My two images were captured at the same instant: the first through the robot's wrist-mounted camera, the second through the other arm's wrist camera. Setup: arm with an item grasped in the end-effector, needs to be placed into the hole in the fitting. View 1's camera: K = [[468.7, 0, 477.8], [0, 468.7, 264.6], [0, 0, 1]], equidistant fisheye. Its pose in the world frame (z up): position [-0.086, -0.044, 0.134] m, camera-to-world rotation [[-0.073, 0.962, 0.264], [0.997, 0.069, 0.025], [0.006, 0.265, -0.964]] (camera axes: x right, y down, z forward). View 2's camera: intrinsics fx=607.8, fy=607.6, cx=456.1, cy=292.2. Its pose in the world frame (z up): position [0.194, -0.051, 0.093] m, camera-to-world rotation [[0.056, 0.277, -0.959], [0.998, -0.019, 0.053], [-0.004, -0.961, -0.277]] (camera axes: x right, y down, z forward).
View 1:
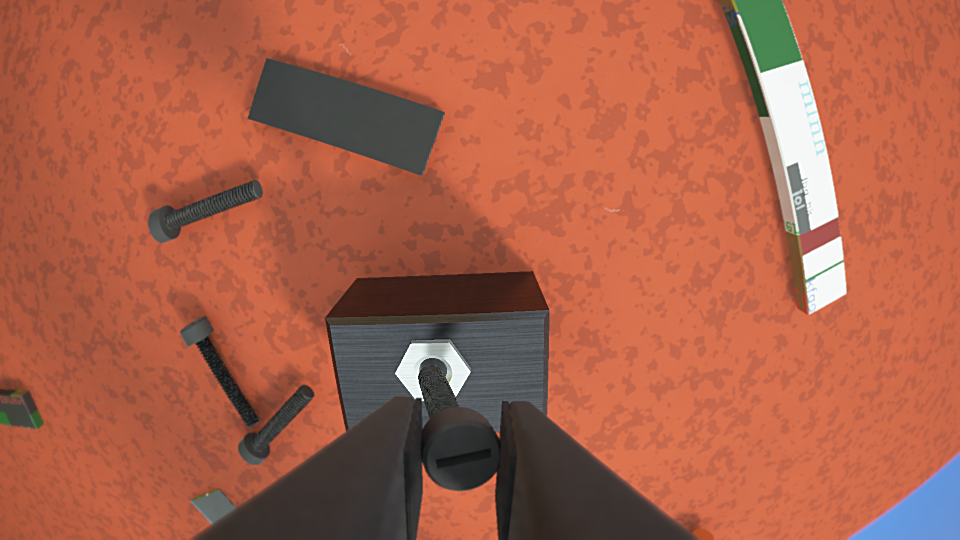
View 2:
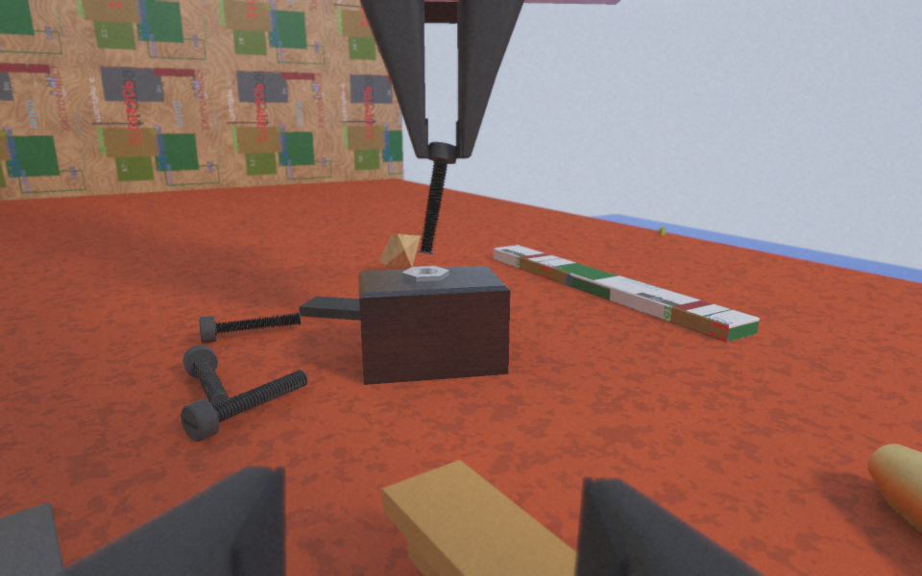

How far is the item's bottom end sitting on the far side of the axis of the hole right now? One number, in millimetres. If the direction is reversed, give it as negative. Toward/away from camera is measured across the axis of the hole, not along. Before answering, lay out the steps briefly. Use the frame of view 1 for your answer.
View 1: tip at [430, 377], hole at [432, 373]
View 2: tip at [425, 253], hole at [425, 271]
Let g be the gap along the axis, d the offset away from view 1's camera, and s the offset to the right in view 1
s ≈ -0.2 mm
In view 1 it looks 1.0 mm out along the axis: 0.49 g + 0.87 d = 1.0
In view 2 it looks 6.8 mm out along the axis: 0.97 g - 0.24 d - 0.03 s = 6.8
Solving: g = 6.4 mm, d = -2.5 mm
Answer: -2.5
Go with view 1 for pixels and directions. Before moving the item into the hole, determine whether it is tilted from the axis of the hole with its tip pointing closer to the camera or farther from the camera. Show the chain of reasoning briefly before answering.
Tip at [430, 377]
30 mm back along its center line: [451, 427]
If it were straight, that would be at [416, 462]
The difference has a component of 35.4 px closer to the camera
At about 4.71 px/mm, that's 35.4 / 4.71 = 7.5 mm
Its tail end leans asin(7.5 / 30) = 14° that way, so its tip points farther from the camera
Answer: farther
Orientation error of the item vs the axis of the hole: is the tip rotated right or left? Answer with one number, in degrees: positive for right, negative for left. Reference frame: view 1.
-9
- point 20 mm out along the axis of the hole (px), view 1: [424, 420]
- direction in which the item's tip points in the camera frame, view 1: [-0.21, -0.04, 0.98]
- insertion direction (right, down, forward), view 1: [-0.01, -0.27, 0.96]
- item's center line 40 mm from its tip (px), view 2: [443, 149]
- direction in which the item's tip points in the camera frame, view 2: [-0.17, 0.99, 0.03]
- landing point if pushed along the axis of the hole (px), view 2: [425, 269]
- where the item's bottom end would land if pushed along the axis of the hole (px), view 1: [433, 363]
